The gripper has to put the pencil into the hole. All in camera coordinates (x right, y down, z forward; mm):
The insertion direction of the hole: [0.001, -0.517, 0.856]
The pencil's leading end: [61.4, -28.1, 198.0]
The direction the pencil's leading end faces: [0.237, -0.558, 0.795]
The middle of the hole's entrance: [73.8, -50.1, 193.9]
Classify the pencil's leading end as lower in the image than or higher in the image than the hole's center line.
Lower

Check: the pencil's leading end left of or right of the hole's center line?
Left

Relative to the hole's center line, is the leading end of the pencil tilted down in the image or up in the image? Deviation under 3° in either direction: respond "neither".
Up

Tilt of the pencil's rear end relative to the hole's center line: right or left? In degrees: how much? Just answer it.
Left, 14°
